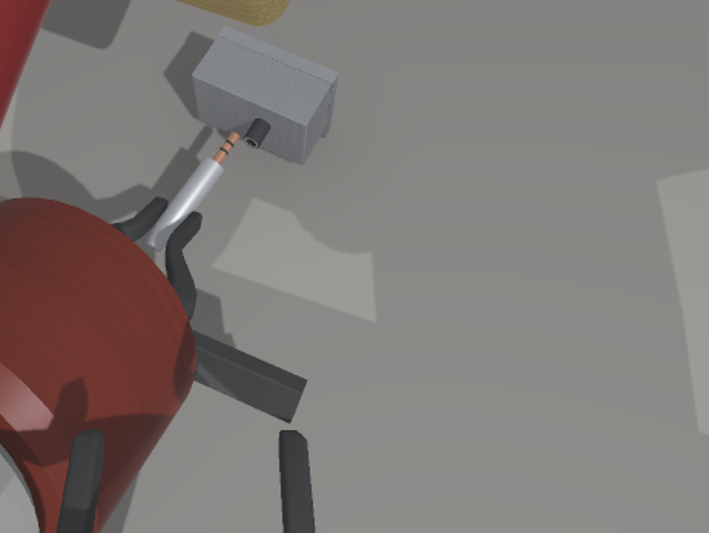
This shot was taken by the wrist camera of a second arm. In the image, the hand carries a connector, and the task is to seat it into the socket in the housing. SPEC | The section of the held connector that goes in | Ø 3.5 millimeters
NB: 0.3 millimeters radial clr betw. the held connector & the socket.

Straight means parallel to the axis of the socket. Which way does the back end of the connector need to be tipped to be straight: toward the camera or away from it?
The back end needs to be tipped toward the camera.

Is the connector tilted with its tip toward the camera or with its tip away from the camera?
It's tilted 8° with its tip toward the camera.

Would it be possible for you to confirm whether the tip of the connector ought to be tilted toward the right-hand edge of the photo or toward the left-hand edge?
It ought to be tilted toward the left-hand edge.

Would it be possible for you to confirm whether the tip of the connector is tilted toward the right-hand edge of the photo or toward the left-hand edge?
It is tilted toward the right-hand edge.

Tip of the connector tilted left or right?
Right

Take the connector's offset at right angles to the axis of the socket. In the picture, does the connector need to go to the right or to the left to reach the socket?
It needs to go to the right.
